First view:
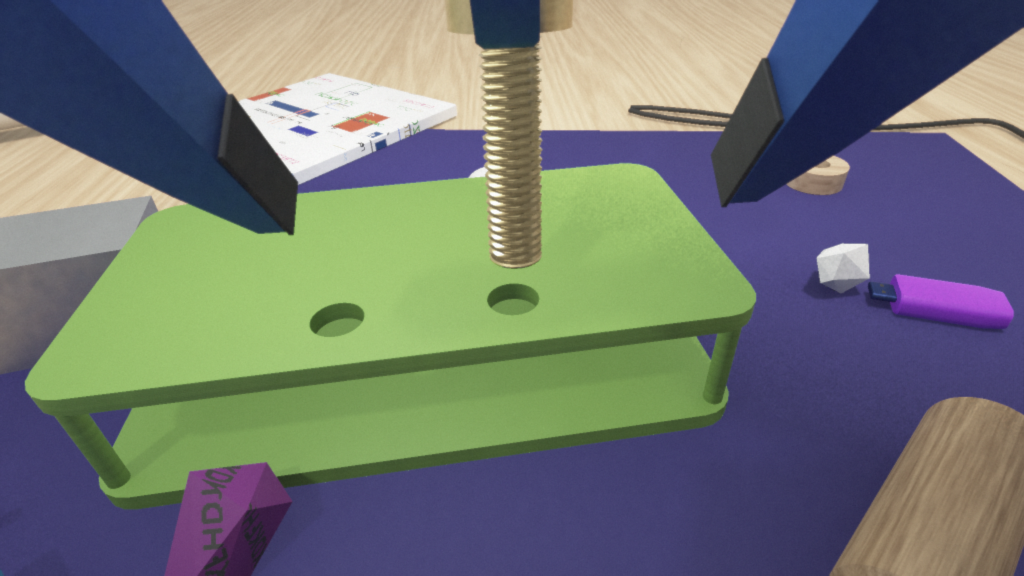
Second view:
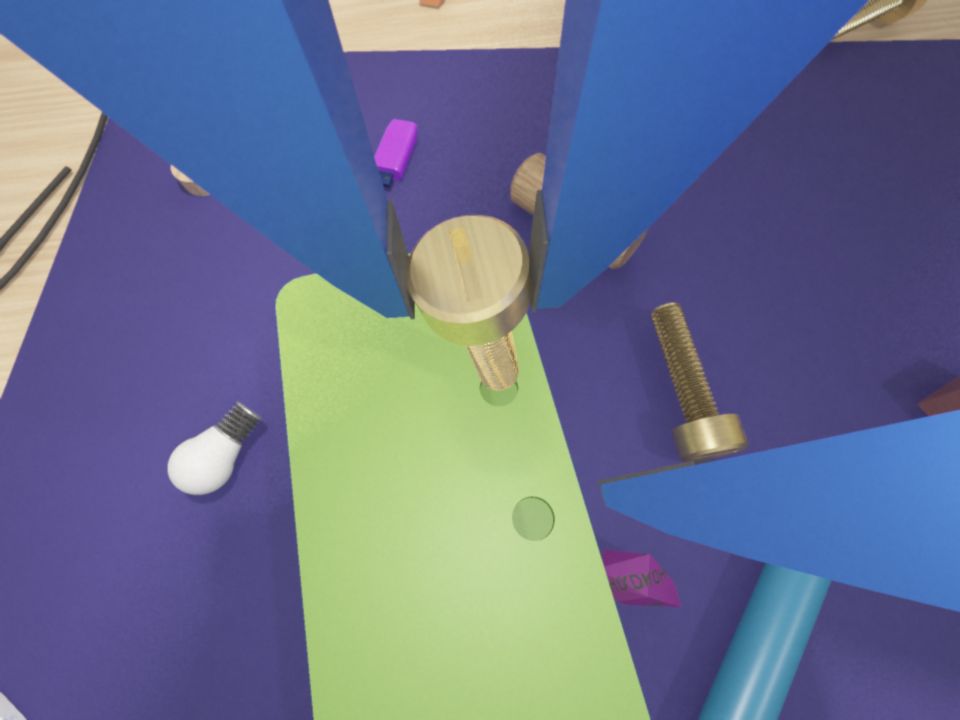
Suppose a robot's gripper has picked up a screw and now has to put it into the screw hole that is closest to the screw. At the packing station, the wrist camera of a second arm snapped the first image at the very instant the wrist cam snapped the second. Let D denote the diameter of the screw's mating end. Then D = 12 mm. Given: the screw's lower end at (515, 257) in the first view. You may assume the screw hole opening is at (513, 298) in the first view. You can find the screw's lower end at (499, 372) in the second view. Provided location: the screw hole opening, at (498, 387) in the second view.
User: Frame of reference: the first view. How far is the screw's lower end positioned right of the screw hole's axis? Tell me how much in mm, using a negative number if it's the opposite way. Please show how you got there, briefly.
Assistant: Bottom at (515, 257), screw hole at (513, 298)
Gap along the axis ≈ 11.6 mm
Pushed straight in, it lands at (516, 298)
Its miss has a component of 3.7 px right
Scale that way ≈ 4.27 px/mm
Offset = 3.7 / 4.27 = 0.9 mm
=> 0.9

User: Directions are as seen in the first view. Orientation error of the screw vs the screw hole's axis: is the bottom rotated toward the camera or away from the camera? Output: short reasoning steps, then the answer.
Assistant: Bottom at (515, 257)
30 mm back along its center line: (512, 120)
If it were straight, that would be at (511, 126)
The difference has a component of 6.5 px away from the camera
At about 1.87 px/mm, that's 6.5 / 1.87 = 3.5 mm
Its tail end leans asin(3.5 / 30) = 7° that way, so its bottom points toward the camera
=> toward

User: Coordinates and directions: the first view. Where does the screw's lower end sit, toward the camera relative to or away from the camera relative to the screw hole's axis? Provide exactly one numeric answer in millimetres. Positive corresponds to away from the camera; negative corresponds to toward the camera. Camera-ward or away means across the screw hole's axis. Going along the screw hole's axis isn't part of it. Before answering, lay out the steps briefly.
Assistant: The first view: bottom at (515, 257), screw hole at (513, 298)
The second view: bottom at (499, 372), screw hole at (498, 387)
Let g be the gap along the axis, d the offset away from the first view's camera, and s the offset to the right in the first view
s ≈ 0.9 mm
In the first view it looks 9.2 mm out along the axis: 0.79 g + 0.61 d = 9.2
In the second view it looks -0.1 mm across the axis (right is positive): -0.99 d - 0.14 s = -0.1
Solving: g = 11.7 mm, d = 0.0 mm
=> 0.0

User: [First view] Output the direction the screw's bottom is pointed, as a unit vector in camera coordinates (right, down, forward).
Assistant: [0.03, 0.87, 0.50]

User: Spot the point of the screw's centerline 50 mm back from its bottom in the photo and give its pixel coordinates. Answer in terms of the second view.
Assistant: (472, 285)

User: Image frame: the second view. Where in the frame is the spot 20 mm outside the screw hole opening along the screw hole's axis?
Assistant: (499, 364)

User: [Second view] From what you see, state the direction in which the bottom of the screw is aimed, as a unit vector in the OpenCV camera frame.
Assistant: [0.15, 0.34, 0.93]

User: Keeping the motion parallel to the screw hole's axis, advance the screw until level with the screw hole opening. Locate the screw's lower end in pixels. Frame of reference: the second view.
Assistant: (498, 385)
